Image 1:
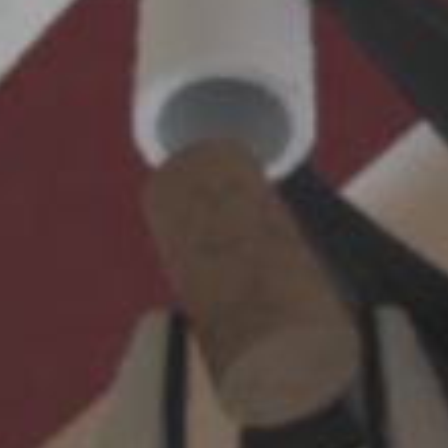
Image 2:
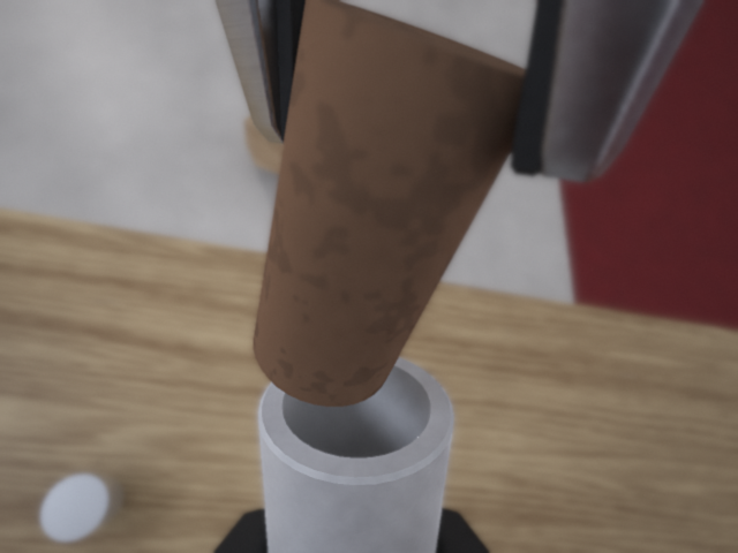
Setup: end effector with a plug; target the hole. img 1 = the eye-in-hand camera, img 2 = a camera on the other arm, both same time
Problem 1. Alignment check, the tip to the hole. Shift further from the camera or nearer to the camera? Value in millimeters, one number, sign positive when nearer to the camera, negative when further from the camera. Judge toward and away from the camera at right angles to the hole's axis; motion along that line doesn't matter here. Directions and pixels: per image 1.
2

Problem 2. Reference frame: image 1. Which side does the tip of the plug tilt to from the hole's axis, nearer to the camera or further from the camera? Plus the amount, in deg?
Further, 1.3°

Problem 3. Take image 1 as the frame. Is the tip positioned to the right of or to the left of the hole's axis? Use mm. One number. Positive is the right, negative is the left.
-2

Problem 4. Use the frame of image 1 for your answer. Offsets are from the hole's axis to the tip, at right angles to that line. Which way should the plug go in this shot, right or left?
It should go right.

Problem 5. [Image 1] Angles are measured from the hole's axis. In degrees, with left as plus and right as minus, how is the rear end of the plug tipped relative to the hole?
-19.3°

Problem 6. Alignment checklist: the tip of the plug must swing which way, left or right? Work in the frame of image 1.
right
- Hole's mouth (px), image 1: (224, 129)
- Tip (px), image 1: (202, 186)
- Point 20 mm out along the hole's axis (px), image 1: (223, 270)
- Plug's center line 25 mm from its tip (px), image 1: (284, 361)
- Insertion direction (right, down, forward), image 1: [-0.02, -0.80, 0.59]
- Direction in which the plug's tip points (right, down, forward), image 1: [-0.35, -0.75, 0.56]
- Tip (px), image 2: (323, 347)
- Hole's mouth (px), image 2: (356, 399)
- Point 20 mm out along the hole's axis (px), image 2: (363, 205)
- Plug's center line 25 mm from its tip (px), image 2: (418, 71)
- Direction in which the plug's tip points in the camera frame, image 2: [-0.29, 0.79, 0.55]
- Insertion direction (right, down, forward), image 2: [-0.03, 0.93, 0.38]
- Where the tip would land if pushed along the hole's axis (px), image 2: (323, 399)
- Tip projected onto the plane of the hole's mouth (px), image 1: (202, 145)
